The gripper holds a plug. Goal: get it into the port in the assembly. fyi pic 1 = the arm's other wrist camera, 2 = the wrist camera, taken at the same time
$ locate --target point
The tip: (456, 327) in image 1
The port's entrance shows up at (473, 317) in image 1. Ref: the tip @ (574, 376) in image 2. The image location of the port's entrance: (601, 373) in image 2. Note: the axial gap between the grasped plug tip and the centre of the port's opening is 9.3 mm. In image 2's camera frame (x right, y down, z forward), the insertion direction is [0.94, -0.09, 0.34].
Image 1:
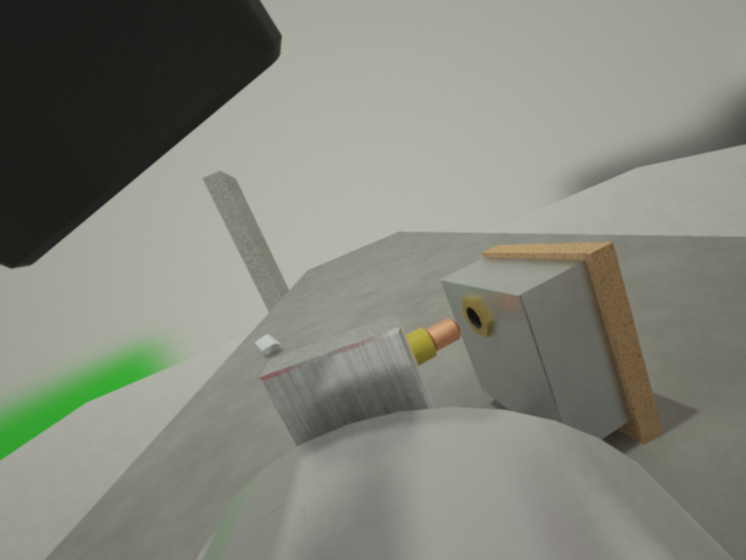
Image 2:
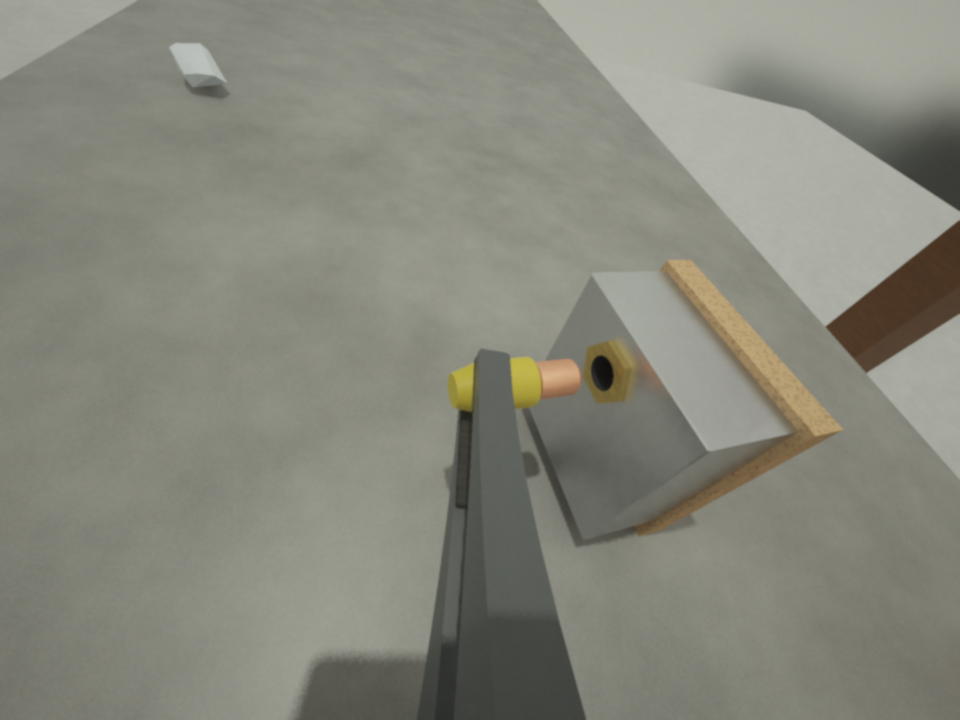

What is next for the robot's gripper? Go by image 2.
It's lined up and straight, so push it straight in.
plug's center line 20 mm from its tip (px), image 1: (415, 348)
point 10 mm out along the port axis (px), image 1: (454, 328)
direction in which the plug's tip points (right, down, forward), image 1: [0.89, -0.41, 0.19]
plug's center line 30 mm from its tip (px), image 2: (471, 388)
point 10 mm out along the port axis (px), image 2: (571, 376)
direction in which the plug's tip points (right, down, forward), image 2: [0.94, -0.09, 0.34]
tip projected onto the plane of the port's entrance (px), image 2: (602, 373)
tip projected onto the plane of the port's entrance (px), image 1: (473, 317)
